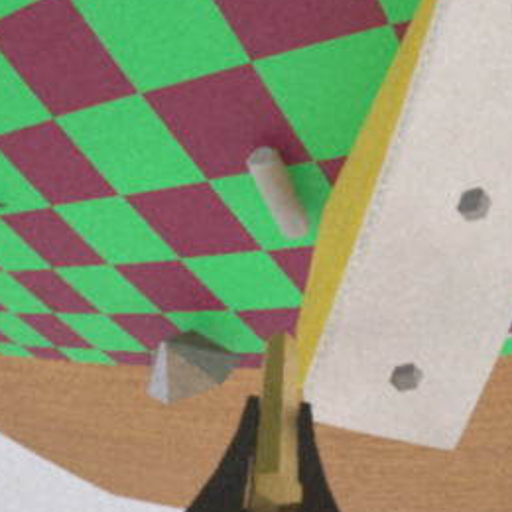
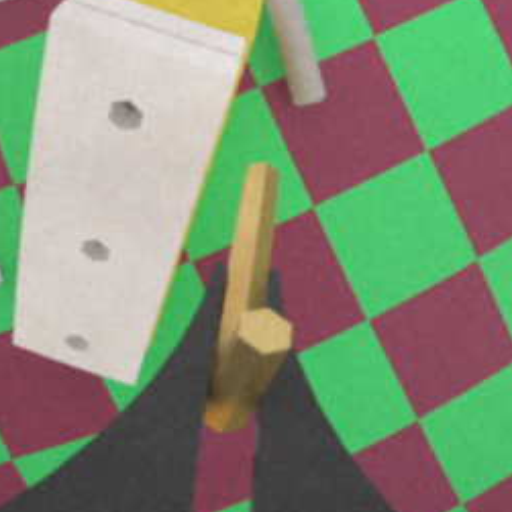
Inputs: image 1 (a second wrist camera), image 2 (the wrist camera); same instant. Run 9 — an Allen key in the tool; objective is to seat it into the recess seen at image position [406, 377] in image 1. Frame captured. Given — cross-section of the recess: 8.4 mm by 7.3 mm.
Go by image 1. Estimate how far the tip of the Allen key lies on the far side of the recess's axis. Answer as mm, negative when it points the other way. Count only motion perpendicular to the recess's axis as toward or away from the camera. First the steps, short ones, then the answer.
Image 1: tip at [280, 344], recess at [406, 377]
Image 2: tip at [262, 174], recess at [125, 115]
Let g be the gap along the axis, d the offset away from image 1's camera, and s the offset to the right in image 1
s ≈ -27.1 mm
In image 1 it looks -15.0 mm out along the axis: 0.51 g + 0.85 d + 0.15 s = -15.0
In image 2 it looks -1.3 mm out along the axis: 0.61 g - 0.64 d + 0.46 s = -1.3
Solving: g = 3.0 mm, d = -14.6 mm
Answer: -14.6
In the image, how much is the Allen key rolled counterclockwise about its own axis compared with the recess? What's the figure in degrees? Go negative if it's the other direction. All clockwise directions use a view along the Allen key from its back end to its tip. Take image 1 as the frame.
1
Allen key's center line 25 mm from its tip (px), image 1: [277, 402]
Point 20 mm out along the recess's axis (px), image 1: [420, 422]
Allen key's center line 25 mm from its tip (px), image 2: [249, 259]
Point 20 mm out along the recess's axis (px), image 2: [96, 174]
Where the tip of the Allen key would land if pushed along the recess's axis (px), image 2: [263, 165]
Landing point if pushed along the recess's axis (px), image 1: [281, 339]
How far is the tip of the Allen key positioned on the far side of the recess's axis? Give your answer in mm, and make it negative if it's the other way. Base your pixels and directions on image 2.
1.5
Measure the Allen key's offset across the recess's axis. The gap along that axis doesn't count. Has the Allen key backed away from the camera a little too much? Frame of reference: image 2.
Yes
